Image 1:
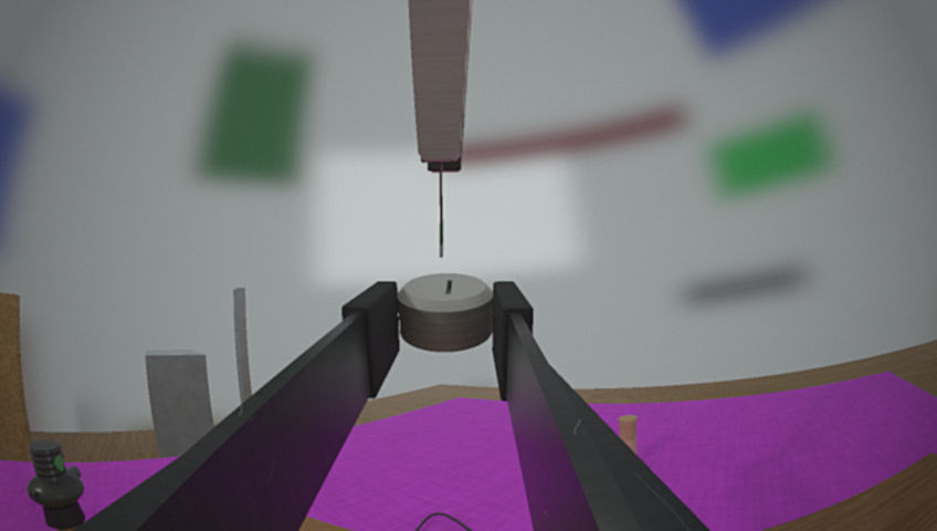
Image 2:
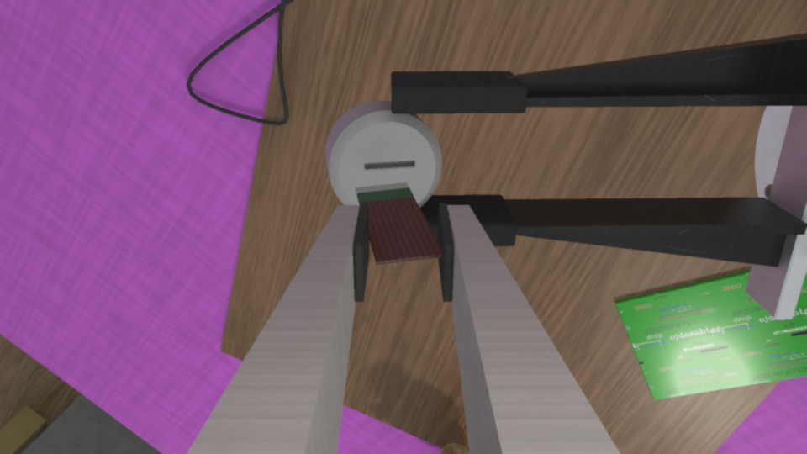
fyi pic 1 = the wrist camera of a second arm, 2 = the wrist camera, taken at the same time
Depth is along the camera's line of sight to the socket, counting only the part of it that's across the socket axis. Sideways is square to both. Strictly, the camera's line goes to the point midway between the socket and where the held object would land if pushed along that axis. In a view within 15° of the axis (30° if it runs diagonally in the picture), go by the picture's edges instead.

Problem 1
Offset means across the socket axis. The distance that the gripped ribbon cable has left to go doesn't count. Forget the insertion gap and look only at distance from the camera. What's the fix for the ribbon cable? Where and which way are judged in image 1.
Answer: Move it toward the camera.
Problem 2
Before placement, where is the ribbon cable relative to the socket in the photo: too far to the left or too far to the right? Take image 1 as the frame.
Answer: It's too far to the left.
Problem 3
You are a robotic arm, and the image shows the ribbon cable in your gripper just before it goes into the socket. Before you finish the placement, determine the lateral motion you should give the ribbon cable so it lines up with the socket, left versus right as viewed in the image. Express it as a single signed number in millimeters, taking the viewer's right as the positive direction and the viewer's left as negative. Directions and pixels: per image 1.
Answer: +2.2 mm
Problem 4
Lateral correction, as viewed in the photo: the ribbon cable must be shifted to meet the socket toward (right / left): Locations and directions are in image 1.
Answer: Right
